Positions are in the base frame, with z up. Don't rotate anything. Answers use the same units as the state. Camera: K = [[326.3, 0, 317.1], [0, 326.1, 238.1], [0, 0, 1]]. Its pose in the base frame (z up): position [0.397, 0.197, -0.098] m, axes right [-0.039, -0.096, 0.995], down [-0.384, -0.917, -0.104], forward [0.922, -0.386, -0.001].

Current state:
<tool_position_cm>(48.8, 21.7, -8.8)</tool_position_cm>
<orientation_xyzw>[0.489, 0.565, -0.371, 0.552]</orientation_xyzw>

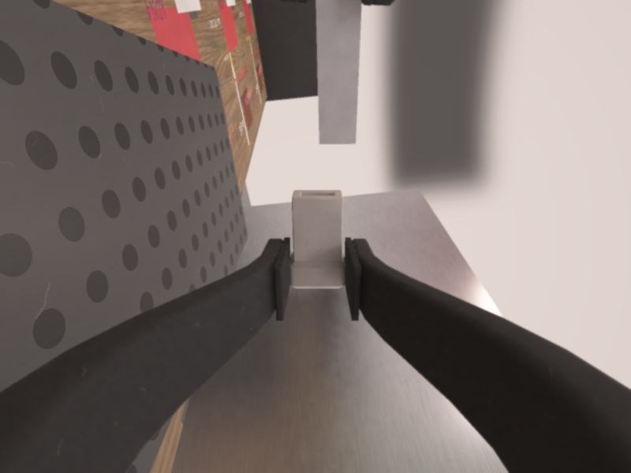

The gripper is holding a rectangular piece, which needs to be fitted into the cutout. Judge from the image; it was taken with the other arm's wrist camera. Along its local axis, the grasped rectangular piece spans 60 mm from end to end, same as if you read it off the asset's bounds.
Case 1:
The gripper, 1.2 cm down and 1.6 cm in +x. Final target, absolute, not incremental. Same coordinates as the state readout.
(50.4, 21.7, -10.0)
